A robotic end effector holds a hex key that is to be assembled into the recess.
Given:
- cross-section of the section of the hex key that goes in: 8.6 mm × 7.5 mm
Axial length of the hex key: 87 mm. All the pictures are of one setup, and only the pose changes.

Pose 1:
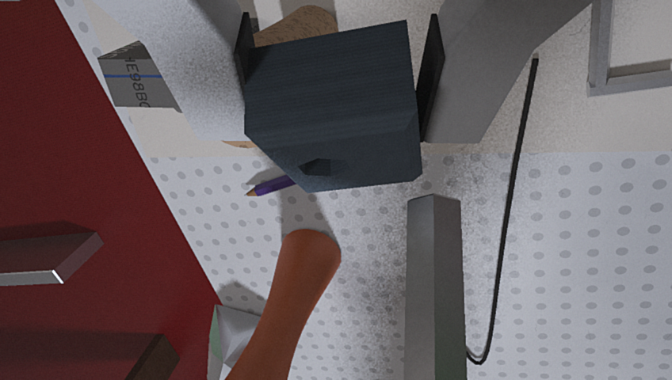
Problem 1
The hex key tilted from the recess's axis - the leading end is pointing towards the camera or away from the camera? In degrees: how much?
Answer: 9.4° away
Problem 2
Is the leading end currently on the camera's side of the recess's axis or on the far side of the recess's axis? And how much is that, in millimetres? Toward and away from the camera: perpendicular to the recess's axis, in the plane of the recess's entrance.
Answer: 3.3 mm to the camera's side

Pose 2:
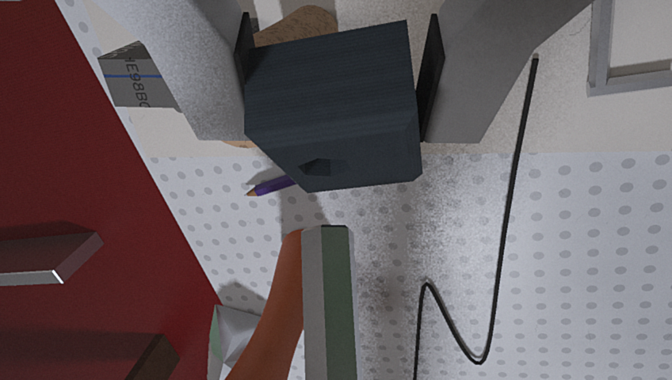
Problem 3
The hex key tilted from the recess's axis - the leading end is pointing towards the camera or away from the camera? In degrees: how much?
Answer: 0.0°
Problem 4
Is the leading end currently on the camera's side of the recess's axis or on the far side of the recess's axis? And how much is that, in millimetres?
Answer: 0.0 mm

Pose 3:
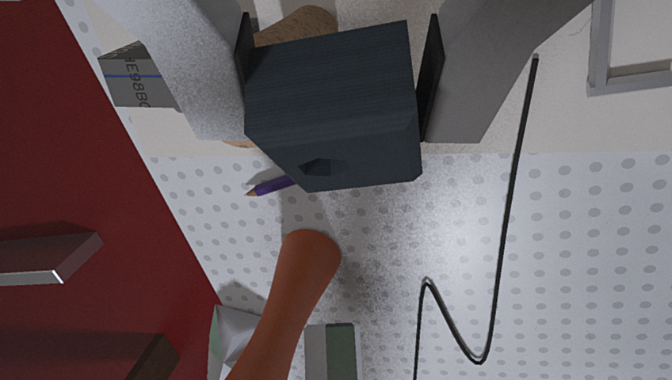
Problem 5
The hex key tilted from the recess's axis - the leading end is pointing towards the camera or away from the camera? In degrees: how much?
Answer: 0.4° away
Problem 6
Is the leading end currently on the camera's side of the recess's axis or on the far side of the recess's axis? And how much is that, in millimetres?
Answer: 0.0 mm

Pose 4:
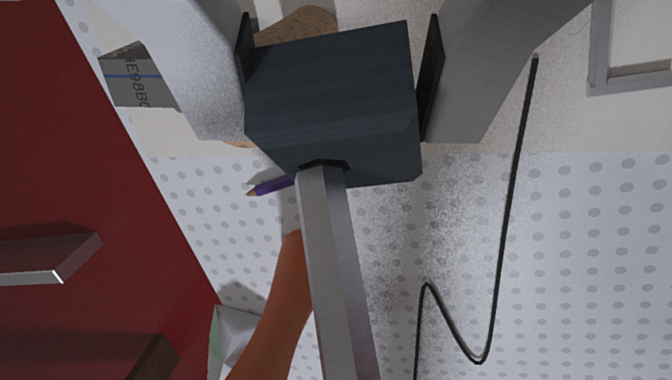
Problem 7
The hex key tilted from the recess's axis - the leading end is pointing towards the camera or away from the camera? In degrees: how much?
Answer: 1.8° away
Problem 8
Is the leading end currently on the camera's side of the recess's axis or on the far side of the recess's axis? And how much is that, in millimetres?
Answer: 0.5 mm to the far side

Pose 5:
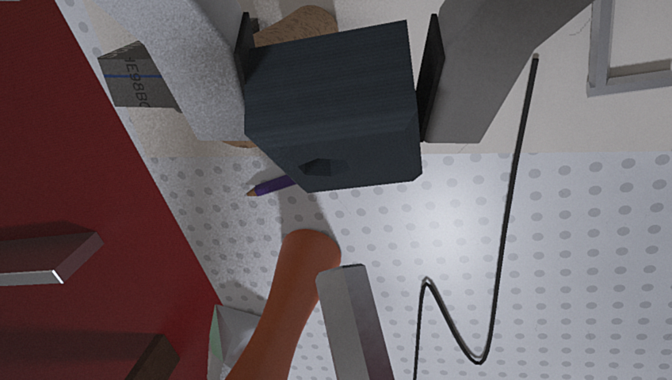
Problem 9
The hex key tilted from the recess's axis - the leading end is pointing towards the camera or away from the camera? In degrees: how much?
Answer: 2.2° away
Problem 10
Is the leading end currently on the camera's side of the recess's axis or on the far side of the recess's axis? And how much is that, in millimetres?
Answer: 0.4 mm to the camera's side

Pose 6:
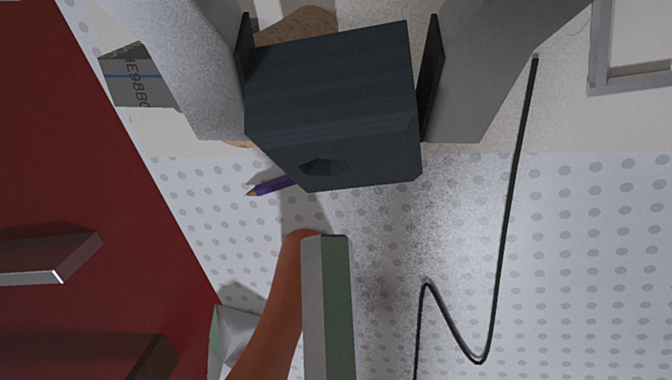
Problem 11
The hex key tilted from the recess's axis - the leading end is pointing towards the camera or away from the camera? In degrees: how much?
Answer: 0.0°
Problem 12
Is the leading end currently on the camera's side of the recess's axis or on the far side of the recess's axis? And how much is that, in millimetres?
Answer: 0.0 mm

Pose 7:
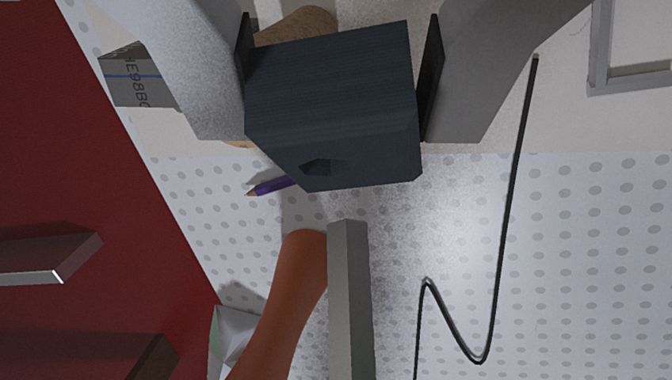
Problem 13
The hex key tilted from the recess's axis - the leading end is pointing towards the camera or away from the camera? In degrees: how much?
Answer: 6.3° away
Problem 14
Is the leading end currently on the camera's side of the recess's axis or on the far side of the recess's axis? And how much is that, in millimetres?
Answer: 12.2 mm to the far side

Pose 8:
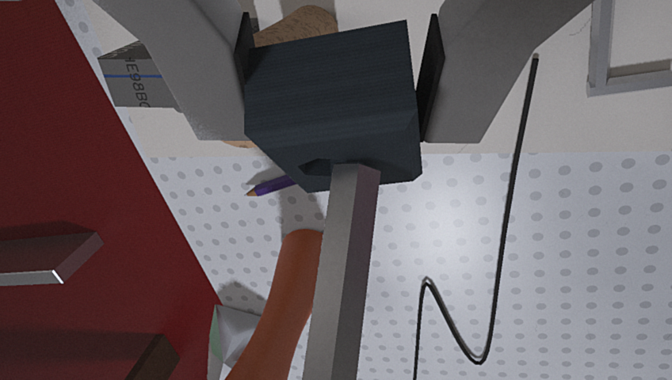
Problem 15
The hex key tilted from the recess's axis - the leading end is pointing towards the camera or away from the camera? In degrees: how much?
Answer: 1.8° towards
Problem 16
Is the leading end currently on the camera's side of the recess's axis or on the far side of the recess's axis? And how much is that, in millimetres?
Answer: 1.0 mm to the camera's side
